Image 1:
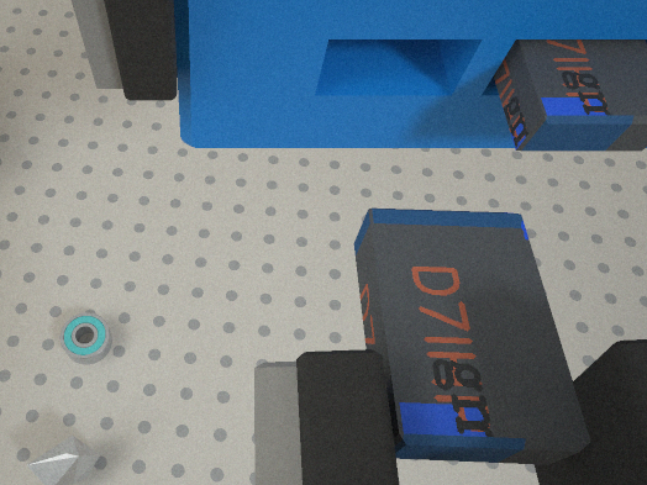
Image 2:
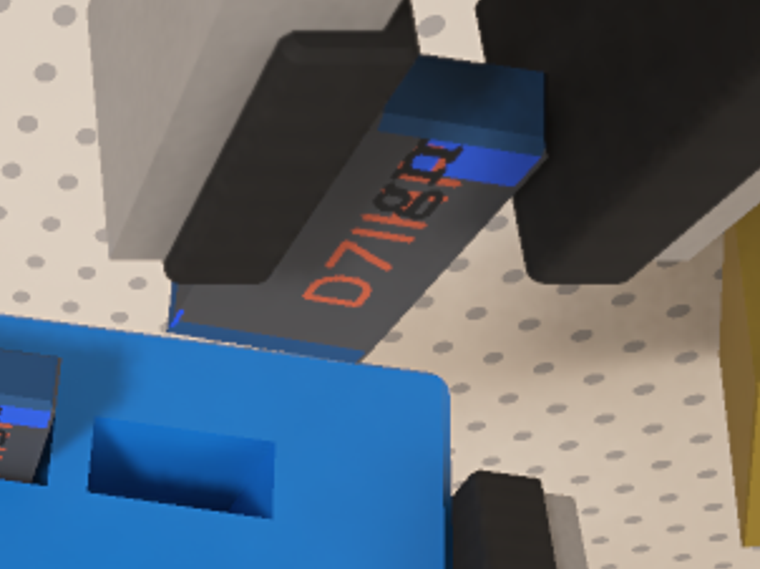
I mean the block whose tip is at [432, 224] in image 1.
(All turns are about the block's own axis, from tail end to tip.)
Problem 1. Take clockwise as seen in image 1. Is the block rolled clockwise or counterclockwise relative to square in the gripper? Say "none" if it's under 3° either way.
clockwise

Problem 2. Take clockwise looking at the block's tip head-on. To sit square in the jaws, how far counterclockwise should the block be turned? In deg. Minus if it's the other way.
-10.6

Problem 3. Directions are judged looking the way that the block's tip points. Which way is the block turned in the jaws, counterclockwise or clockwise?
clockwise

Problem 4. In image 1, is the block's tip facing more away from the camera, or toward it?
away
